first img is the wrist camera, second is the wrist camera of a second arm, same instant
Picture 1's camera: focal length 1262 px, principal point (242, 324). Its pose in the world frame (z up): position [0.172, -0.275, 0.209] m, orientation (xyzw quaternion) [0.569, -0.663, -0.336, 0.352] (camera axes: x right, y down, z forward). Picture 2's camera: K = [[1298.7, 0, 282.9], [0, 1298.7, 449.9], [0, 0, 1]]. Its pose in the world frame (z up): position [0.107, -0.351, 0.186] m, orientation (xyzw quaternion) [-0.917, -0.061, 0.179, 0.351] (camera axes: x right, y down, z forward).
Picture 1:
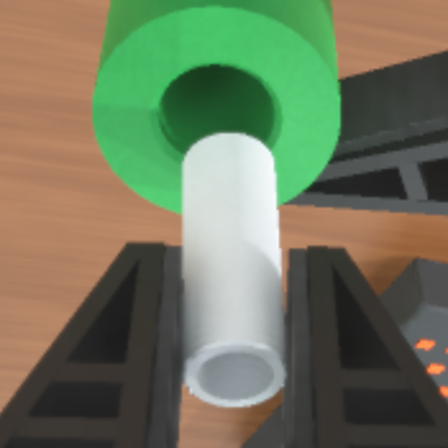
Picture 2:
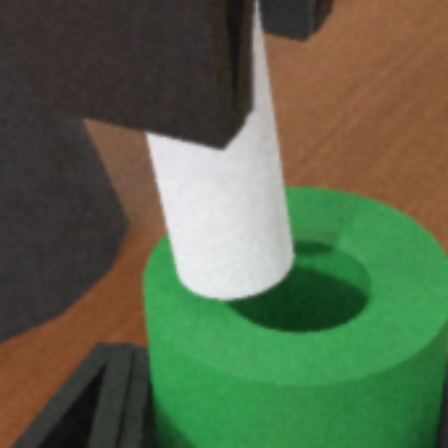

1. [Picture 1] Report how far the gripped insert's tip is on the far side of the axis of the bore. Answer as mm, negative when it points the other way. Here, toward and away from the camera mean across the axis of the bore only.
5
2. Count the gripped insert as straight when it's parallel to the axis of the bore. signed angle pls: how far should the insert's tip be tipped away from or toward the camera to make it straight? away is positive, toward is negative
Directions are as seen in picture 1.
+7°
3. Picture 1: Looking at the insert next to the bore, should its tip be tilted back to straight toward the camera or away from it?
Its tip should be tilted back away from the camera.
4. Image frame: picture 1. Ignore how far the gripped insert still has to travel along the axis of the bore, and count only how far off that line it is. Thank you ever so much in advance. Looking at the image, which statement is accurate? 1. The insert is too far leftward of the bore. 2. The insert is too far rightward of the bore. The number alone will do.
2
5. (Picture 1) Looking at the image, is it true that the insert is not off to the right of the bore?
No
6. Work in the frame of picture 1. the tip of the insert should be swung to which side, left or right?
right
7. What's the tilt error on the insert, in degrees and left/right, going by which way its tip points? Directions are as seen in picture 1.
3° left
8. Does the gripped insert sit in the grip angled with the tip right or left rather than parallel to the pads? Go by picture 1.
Left
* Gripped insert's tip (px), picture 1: (228, 168)
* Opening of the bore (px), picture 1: (216, 119)
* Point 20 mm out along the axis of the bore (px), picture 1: (210, 232)
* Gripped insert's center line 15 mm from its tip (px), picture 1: (231, 265)
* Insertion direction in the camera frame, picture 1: [0.01, -0.67, 0.74]
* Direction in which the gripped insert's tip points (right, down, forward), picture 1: [-0.03, -0.75, 0.66]
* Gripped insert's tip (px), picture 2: (235, 260)
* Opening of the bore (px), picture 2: (299, 278)
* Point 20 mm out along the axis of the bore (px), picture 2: (302, 73)
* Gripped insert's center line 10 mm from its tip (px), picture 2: (217, 164)
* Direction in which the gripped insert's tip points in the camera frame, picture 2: [0.12, 0.69, 0.72]
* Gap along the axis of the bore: 1 mm
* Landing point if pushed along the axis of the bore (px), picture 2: (235, 272)
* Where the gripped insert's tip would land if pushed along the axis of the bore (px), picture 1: (228, 161)
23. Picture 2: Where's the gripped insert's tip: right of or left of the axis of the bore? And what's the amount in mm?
6 mm left
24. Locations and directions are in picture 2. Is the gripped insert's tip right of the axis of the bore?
No
